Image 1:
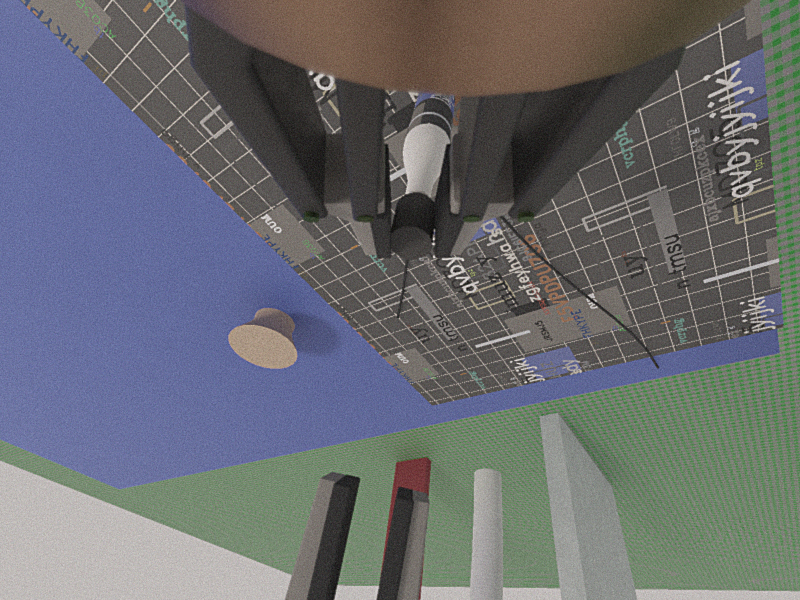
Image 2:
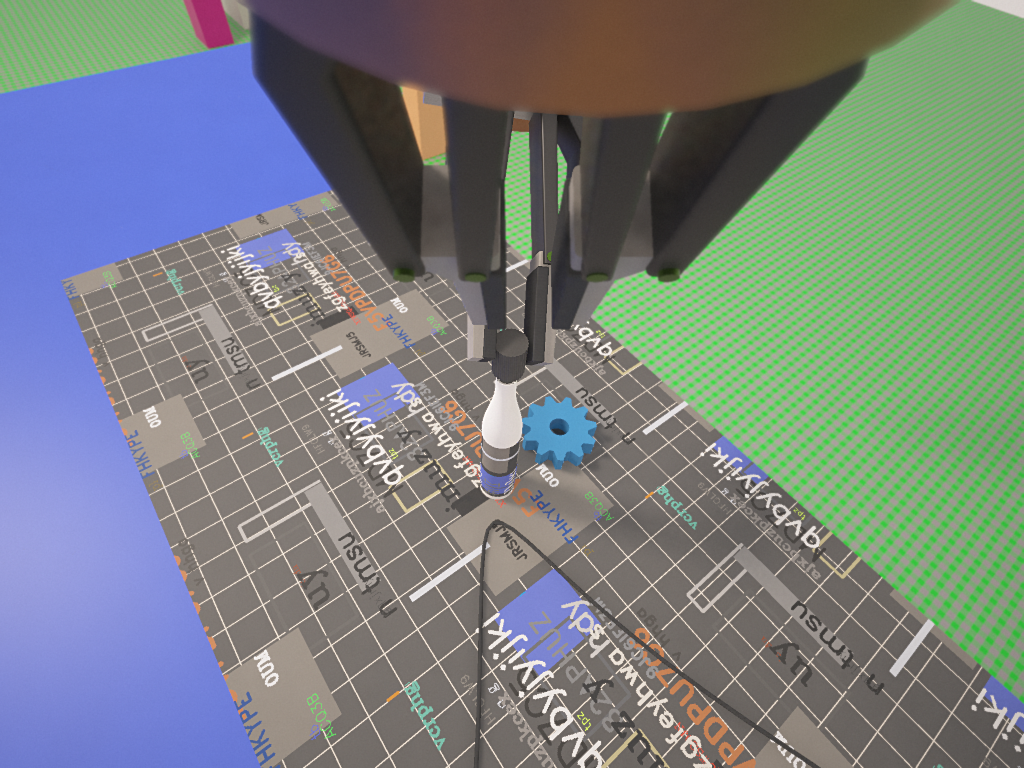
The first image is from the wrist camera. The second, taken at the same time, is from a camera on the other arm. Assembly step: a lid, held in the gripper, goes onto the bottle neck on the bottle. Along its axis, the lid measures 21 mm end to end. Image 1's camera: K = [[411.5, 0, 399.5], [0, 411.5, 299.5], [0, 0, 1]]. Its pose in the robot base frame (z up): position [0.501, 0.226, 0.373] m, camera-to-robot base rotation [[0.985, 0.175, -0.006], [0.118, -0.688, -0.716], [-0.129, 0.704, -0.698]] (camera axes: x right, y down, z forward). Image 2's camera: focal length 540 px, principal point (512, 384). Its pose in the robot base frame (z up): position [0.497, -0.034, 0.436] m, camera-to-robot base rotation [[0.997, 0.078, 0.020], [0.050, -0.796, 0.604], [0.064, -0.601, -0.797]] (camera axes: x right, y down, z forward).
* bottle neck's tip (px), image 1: (417, 201)
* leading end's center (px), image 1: (416, 209)
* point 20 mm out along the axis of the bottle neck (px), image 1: (411, 229)
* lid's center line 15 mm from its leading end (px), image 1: (412, 233)
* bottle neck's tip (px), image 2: (506, 376)
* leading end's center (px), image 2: (508, 368)
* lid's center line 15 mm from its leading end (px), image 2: (510, 350)
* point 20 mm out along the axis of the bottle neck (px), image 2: (509, 350)
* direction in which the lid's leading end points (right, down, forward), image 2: [-0.07, 0.54, 0.84]
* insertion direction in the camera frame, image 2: [-0.06, 0.60, 0.80]
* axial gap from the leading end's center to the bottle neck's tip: 6.4 mm
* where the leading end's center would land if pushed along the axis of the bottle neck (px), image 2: (507, 376)
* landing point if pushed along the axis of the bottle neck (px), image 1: (417, 200)
